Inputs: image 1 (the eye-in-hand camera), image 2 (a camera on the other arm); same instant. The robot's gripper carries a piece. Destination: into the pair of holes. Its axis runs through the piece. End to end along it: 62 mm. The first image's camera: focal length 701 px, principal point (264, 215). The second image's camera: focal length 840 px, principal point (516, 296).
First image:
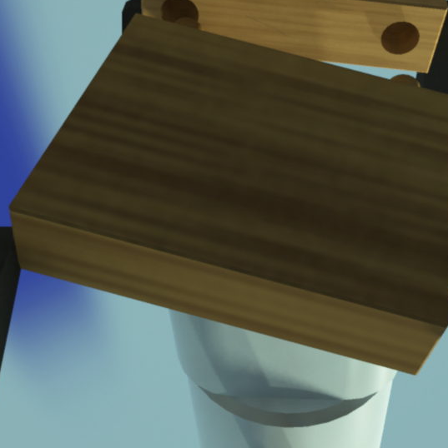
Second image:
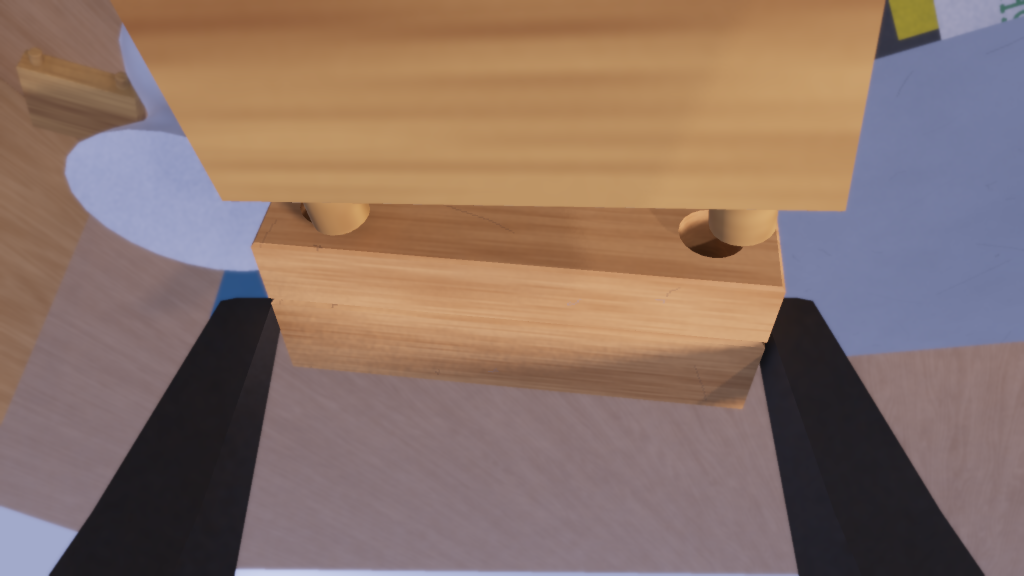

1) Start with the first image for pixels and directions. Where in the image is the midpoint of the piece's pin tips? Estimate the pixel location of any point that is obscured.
(296, 58)
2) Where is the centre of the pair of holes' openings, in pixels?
(290, 26)
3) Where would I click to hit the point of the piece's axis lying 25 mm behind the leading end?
(271, 135)
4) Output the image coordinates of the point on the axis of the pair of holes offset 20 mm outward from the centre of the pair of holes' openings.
(287, 85)
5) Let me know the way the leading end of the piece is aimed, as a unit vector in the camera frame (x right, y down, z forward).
[0.20, -0.70, 0.69]
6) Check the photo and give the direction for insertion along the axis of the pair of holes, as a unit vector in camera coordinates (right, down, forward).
[0.06, -0.72, 0.69]
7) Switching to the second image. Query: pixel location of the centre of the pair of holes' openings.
(519, 218)
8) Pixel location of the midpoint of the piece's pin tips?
(531, 222)
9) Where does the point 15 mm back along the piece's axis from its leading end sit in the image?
(509, 109)
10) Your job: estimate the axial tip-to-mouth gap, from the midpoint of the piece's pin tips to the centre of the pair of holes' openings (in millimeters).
4.2
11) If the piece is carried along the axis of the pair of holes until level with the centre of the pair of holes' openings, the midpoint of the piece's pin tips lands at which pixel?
(530, 248)
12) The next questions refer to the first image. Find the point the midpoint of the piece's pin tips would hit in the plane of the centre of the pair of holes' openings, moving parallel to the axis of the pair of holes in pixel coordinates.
(296, 47)
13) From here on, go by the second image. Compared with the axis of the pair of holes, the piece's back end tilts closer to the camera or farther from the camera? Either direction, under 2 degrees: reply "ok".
ok
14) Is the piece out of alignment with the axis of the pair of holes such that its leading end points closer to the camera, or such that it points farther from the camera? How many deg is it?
1 degree closer
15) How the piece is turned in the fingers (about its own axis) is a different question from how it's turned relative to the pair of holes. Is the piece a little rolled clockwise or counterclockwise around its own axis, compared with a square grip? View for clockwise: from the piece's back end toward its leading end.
Clockwise
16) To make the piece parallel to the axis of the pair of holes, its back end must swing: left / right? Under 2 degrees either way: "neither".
Right
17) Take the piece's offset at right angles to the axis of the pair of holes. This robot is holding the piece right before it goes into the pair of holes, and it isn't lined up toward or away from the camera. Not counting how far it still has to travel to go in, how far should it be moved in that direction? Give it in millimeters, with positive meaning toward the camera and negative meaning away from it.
-4.9 mm
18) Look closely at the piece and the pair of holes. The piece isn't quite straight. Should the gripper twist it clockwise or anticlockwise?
anticlockwise
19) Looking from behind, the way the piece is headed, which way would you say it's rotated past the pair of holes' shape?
Clockwise.
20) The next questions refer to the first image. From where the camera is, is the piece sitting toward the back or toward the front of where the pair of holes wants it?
back
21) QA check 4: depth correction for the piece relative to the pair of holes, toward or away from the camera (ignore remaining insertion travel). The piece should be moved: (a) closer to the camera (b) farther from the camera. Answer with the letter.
a
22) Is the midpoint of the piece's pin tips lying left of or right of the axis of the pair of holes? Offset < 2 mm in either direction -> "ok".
ok
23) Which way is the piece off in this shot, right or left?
It's off to the right.
